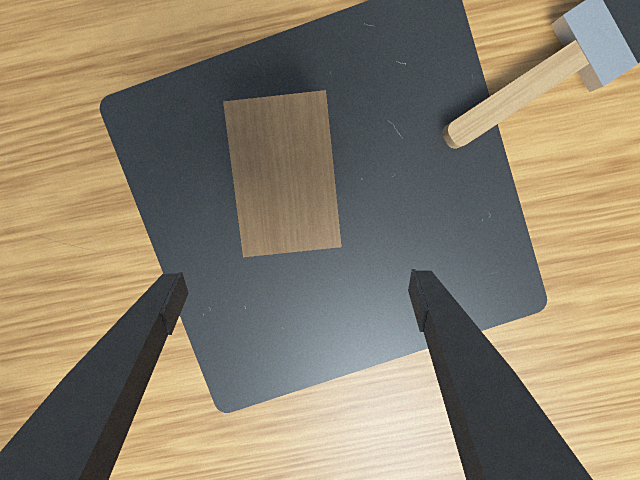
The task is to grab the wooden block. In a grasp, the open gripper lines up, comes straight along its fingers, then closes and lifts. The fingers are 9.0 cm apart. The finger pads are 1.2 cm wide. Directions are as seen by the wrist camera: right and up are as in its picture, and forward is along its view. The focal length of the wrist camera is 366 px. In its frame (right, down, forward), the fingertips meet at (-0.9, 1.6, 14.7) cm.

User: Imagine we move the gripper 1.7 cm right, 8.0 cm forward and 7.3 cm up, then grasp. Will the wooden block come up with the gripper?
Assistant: No.

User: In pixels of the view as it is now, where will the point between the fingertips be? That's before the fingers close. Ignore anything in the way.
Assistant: (332, 148)

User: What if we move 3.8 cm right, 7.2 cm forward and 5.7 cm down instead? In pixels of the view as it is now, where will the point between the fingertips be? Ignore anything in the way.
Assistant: (368, 361)

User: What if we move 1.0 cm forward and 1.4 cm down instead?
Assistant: (298, 310)
